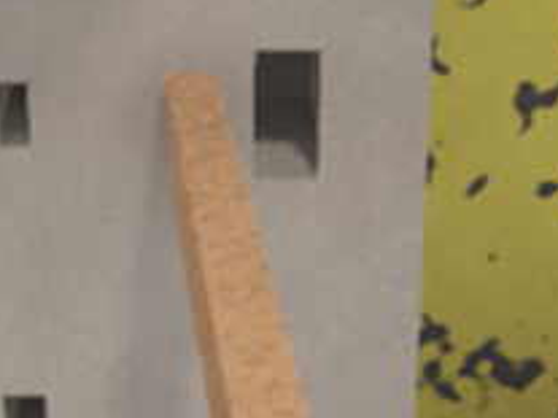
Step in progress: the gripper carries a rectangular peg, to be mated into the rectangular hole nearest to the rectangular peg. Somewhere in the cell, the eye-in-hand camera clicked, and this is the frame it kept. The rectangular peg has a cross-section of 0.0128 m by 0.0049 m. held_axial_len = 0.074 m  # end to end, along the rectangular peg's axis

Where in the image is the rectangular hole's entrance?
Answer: (286, 115)
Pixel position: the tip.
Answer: (192, 130)
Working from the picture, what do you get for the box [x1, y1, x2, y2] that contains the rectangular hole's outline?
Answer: [253, 49, 321, 179]
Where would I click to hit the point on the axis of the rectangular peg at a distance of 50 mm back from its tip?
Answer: (244, 370)
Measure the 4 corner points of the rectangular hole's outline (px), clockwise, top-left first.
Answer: (254, 49), (321, 49), (318, 179), (253, 178)
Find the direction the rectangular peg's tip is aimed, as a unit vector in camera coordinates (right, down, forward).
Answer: [-0.10, -0.25, 0.96]
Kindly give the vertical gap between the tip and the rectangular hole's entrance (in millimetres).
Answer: 2 mm
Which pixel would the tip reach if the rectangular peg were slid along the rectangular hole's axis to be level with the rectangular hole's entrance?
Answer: (192, 121)
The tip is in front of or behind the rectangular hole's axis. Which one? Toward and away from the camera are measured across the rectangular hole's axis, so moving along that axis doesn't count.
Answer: behind
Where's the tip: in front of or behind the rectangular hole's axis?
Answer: behind
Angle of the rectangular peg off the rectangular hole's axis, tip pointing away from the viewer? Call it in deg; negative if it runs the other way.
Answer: 7
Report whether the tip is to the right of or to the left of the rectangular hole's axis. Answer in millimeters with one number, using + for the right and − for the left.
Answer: -9
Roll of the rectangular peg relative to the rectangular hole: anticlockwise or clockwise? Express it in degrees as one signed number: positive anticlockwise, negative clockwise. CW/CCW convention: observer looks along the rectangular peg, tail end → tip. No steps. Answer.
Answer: 2
